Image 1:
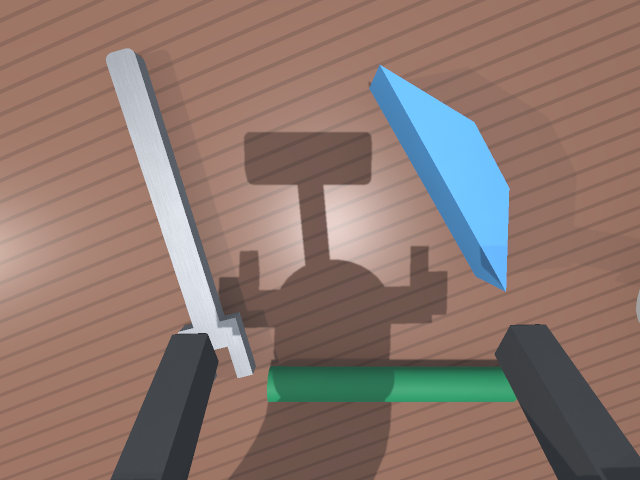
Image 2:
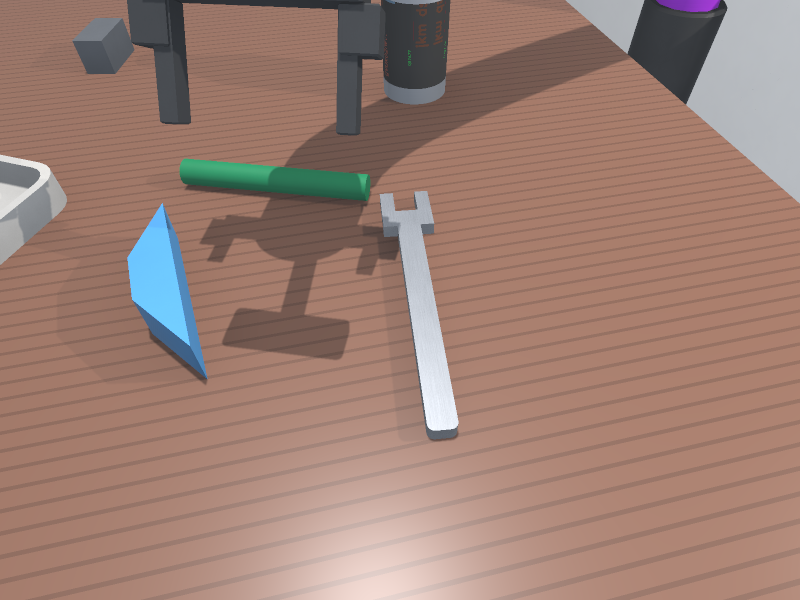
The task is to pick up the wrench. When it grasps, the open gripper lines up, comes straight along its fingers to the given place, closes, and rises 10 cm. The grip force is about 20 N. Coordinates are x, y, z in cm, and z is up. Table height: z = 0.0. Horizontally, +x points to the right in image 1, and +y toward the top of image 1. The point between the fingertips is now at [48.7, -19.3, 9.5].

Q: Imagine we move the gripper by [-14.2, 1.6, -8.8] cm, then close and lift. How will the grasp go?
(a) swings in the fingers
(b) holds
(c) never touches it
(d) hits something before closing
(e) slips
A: d

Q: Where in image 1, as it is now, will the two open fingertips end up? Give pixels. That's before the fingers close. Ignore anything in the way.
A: [20, 248] and [171, 244]

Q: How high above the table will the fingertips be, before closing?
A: 0.7 cm

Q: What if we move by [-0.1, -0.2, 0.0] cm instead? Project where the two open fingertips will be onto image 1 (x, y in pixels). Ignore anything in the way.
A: [211, 352] and [495, 344]

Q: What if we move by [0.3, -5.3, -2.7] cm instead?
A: [249, 435] and [460, 430]

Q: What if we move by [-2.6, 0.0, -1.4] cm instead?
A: [154, 326] and [403, 319]

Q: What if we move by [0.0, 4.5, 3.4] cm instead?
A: [139, 200] and [628, 186]

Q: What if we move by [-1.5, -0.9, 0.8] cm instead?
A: [151, 388] and [460, 380]

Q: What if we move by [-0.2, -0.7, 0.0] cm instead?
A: [209, 365] and [492, 358]

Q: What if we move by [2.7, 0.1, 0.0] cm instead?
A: [300, 340] and [587, 333]

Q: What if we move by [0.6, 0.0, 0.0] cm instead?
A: [233, 345] and [520, 338]
